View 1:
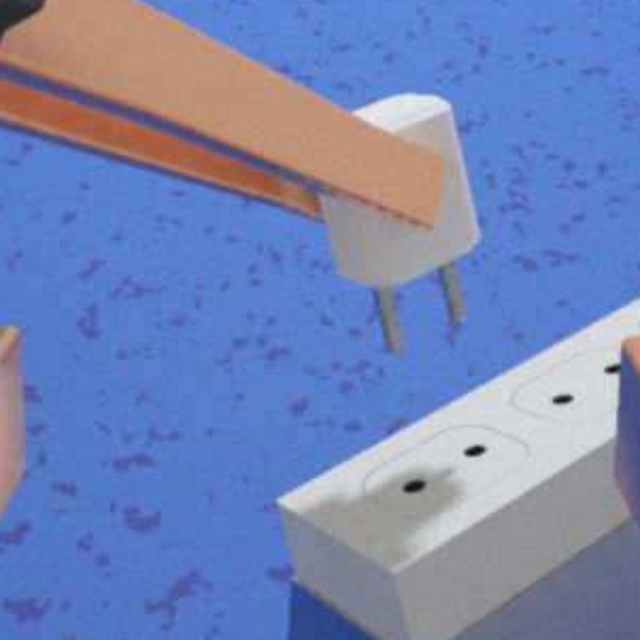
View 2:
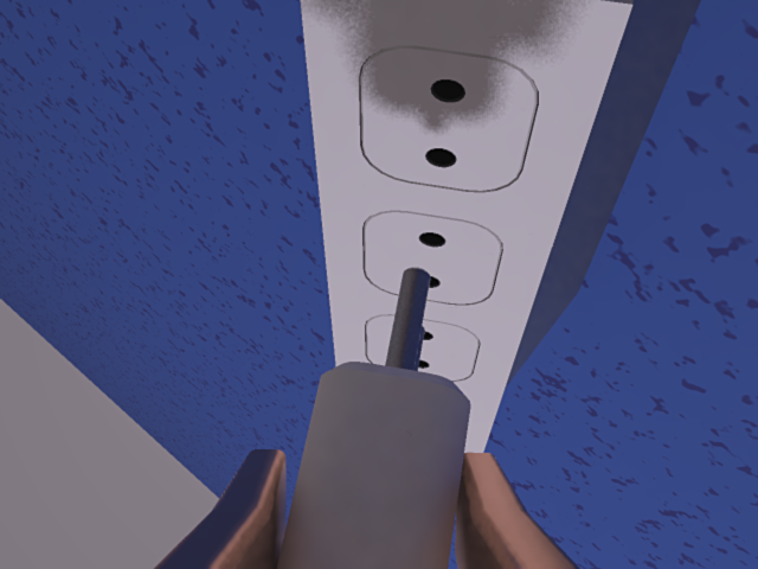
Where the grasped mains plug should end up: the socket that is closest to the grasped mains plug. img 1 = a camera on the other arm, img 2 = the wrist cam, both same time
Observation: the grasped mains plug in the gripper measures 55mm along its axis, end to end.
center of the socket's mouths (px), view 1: (445,468)
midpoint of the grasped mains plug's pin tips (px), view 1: (428,334)
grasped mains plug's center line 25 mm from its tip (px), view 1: (404,236)
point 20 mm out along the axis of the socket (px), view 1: (426,393)
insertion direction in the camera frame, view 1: [0.23, 0.95, 0.20]
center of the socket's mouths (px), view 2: (444,126)
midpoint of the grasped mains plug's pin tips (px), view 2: (415,300)
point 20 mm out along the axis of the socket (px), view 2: (427,219)
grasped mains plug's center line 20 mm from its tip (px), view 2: (394,412)
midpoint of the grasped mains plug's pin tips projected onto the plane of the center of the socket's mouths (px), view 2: (444,141)
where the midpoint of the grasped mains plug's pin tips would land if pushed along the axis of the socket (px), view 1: (458,460)

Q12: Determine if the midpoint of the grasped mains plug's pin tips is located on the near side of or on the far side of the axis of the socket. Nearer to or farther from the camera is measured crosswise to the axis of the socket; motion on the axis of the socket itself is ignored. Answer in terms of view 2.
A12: far side

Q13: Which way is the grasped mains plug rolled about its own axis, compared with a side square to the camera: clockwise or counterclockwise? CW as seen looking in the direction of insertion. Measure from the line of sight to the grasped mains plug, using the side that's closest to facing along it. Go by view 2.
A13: counterclockwise
